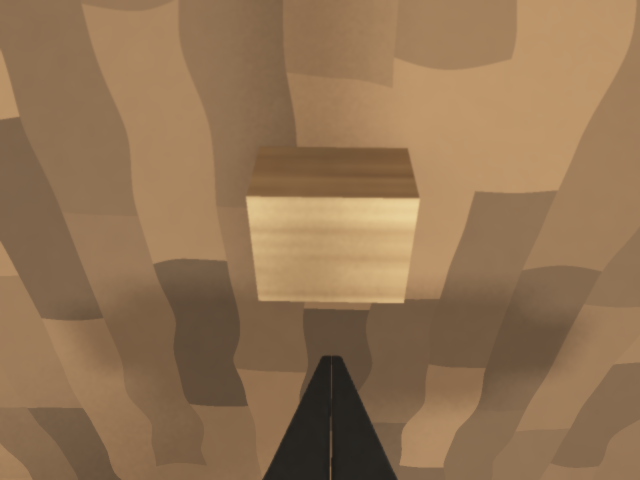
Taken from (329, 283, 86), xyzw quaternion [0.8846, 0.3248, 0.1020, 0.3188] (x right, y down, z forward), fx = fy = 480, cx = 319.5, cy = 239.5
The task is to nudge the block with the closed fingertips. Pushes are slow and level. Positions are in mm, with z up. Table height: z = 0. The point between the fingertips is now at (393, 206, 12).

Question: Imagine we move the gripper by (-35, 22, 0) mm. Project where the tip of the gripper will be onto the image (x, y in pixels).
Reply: (268, 241)

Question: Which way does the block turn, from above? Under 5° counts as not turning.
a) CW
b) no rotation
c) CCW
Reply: a
